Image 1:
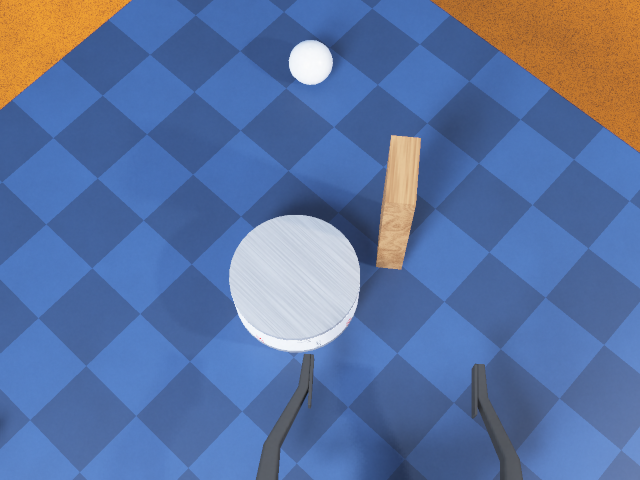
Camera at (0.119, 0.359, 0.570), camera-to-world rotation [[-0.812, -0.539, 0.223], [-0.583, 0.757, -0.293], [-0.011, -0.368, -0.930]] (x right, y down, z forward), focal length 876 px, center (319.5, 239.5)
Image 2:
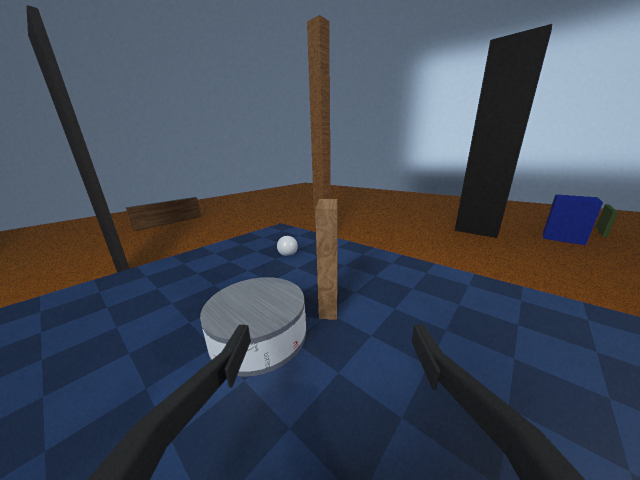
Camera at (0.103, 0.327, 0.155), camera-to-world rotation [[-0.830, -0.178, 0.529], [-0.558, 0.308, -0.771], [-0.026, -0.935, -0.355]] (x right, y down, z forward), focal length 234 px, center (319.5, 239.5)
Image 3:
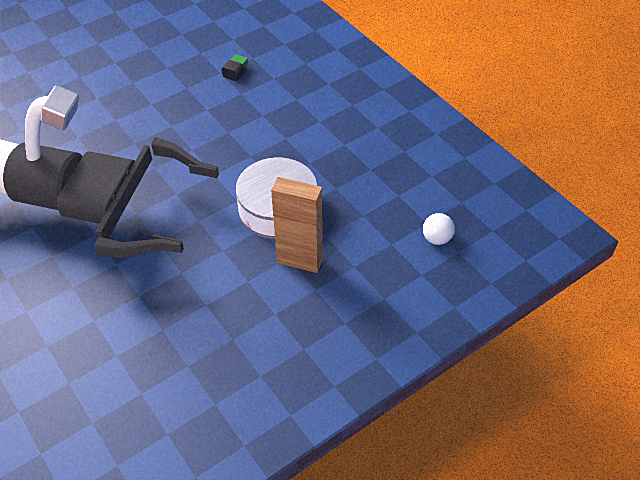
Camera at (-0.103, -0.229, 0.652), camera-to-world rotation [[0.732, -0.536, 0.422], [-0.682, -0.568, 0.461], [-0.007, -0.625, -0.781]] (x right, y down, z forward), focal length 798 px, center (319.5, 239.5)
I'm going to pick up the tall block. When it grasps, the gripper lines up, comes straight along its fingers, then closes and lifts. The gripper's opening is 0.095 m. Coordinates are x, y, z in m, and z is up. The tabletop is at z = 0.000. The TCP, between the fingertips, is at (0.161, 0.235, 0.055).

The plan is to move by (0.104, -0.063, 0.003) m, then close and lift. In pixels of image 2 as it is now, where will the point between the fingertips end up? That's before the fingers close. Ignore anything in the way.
(275, 253)

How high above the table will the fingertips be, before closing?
0.058 m

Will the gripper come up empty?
Yes.

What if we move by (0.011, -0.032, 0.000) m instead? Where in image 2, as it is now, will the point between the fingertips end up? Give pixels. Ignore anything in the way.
(340, 299)

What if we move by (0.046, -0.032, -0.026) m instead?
(303, 312)

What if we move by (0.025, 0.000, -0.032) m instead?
(299, 355)

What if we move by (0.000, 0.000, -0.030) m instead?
(330, 371)
